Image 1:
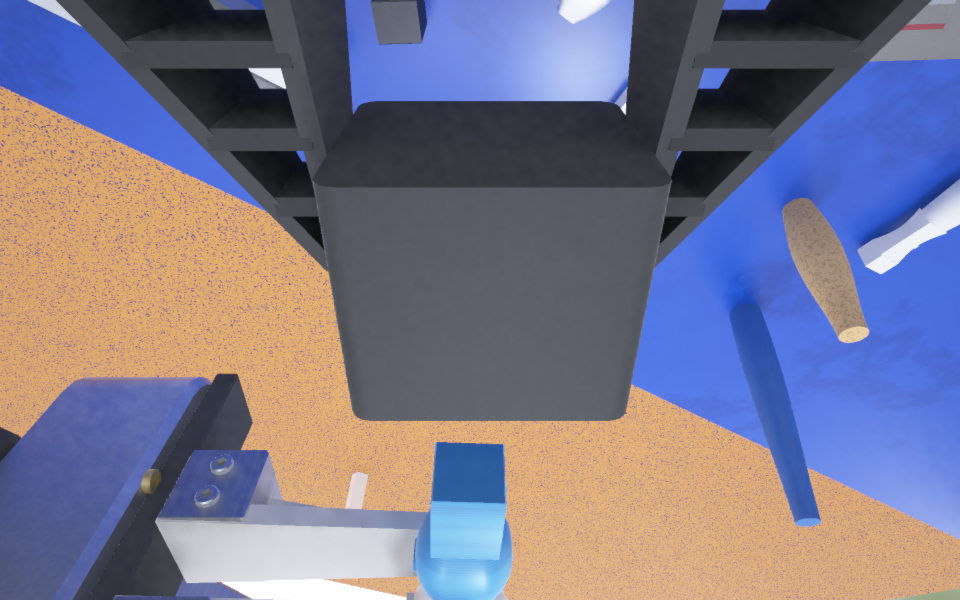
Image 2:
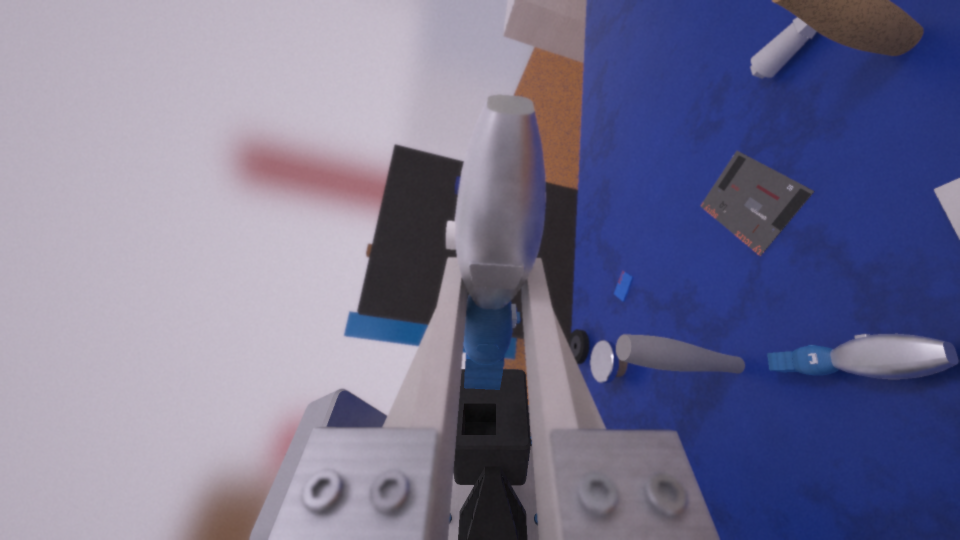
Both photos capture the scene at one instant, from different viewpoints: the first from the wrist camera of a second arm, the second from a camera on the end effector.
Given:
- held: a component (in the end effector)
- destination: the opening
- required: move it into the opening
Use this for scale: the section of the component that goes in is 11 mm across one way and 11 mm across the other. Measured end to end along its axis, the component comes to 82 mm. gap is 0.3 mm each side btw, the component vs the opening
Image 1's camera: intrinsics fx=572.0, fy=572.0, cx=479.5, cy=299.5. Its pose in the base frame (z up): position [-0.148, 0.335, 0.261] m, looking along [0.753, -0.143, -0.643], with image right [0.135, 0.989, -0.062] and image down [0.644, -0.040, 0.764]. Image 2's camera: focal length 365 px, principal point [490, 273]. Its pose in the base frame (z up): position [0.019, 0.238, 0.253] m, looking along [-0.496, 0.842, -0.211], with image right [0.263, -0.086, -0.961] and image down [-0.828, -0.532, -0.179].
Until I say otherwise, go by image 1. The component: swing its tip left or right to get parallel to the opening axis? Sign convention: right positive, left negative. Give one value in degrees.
-3
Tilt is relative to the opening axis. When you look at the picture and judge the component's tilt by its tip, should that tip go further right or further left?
The tip should go further left.
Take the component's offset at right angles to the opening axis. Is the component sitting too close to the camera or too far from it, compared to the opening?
Too far
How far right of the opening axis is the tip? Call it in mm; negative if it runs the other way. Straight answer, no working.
3.0
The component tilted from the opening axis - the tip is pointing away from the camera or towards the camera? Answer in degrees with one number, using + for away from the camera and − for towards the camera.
-5
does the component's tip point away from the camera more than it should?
no
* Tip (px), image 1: [469, 471]
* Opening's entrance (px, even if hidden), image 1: [444, 368]
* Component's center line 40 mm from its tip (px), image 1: [461, 594]
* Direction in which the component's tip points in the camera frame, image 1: [0.05, -0.78, -0.62]
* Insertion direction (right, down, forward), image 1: [0.00, -0.83, -0.56]
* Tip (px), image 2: [482, 374]
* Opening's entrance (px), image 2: [479, 418]
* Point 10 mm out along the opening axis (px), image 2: [478, 402]
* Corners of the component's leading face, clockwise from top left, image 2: [466, 359], [498, 361], [498, 389], [464, 388]
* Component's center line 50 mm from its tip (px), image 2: [495, 251]
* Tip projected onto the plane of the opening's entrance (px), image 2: [483, 410]
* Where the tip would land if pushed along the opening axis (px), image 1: [467, 361]
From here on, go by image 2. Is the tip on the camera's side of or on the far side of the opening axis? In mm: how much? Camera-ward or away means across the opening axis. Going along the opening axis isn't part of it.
Far side, 2.9 mm
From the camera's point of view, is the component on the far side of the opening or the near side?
The far side
